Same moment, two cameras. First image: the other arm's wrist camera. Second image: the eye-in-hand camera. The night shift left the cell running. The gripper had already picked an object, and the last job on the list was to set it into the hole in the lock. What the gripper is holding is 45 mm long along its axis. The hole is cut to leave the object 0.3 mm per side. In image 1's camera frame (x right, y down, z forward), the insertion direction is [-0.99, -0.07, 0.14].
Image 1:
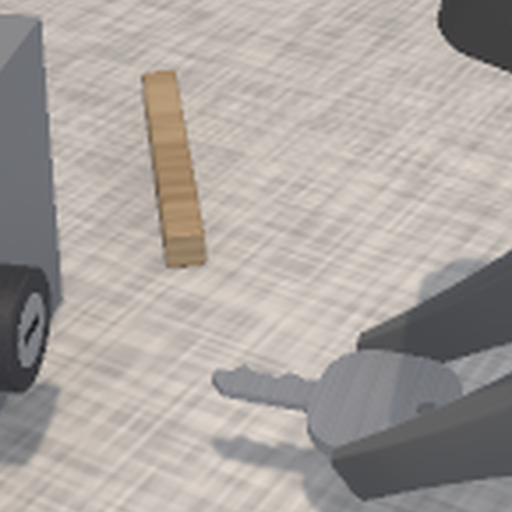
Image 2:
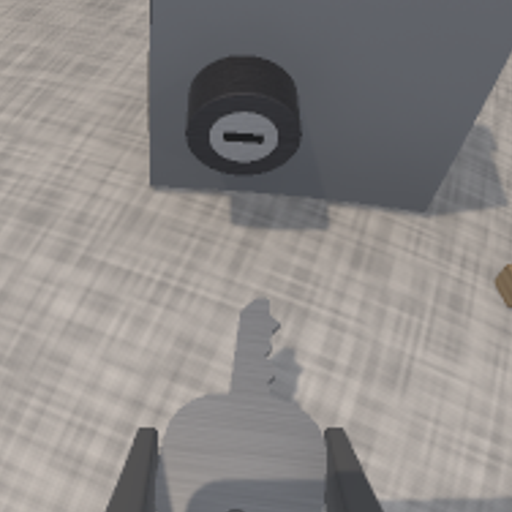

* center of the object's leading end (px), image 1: (214, 376)
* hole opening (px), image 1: (31, 330)
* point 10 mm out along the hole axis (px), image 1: (85, 335)
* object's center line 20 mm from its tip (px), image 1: (320, 396)
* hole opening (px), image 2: (243, 137)
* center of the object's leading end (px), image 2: (262, 301)
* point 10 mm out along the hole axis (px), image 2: (244, 173)
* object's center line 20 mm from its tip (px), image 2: (250, 405)
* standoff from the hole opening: 32 mm
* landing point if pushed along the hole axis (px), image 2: (258, 171)
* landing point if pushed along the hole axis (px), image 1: (42, 358)

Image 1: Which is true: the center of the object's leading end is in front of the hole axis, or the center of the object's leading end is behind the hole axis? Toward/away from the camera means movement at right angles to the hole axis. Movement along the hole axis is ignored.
behind

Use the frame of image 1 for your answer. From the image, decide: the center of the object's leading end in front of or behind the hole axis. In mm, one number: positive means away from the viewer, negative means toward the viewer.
+9

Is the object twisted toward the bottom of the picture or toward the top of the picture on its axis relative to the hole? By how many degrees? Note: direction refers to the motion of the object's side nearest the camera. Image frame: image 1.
down, 5.1°

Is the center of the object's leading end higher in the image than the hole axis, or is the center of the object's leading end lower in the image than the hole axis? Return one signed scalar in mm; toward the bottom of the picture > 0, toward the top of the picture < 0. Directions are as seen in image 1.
+5

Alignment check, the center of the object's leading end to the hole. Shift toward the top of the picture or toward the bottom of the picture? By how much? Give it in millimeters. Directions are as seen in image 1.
up, 5 mm

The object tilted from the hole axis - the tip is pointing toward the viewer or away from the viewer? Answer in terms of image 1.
away

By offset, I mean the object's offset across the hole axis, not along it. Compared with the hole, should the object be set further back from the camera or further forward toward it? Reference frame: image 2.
Further forward

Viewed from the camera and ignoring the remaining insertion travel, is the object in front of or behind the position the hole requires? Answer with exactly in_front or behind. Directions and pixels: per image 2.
behind
